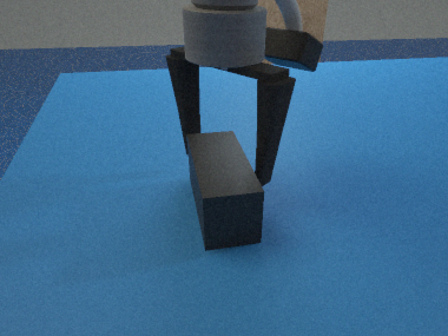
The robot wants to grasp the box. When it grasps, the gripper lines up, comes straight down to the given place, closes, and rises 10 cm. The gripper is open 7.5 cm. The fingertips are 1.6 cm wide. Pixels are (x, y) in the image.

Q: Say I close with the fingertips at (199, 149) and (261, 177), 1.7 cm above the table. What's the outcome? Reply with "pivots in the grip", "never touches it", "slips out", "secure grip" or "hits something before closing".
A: slips out
